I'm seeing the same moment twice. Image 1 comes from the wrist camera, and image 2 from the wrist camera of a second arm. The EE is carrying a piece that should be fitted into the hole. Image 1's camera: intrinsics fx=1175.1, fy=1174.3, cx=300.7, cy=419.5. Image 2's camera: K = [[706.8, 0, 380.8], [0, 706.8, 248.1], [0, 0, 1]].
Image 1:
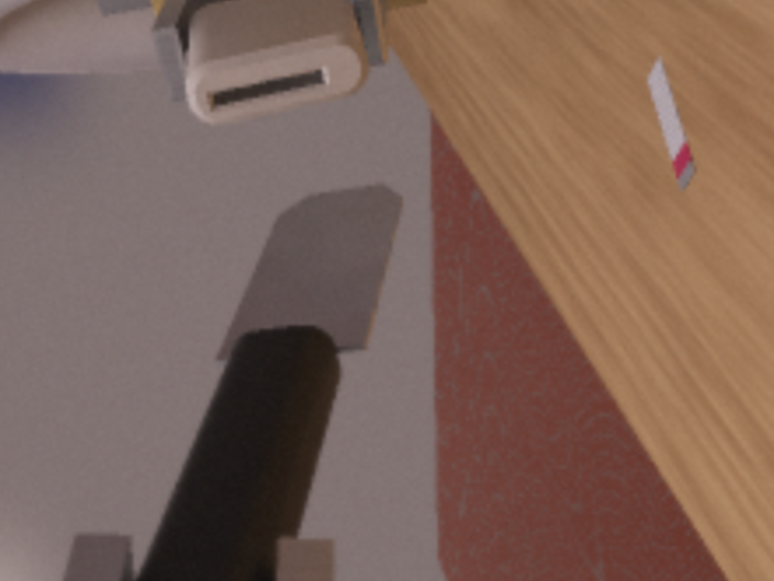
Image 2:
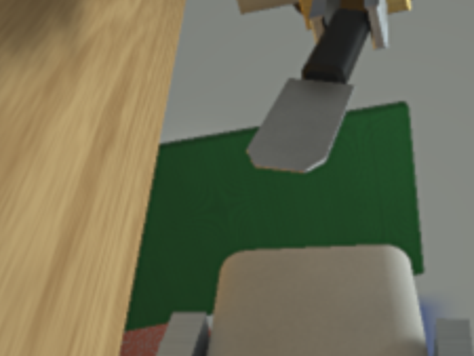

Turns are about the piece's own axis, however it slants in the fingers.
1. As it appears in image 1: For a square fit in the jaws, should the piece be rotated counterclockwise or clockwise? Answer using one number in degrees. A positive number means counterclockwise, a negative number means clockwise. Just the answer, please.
-14
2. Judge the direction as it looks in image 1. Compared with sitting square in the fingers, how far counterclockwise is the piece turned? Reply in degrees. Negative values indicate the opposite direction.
14
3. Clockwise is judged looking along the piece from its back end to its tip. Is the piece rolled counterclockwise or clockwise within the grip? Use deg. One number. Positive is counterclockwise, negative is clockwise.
14
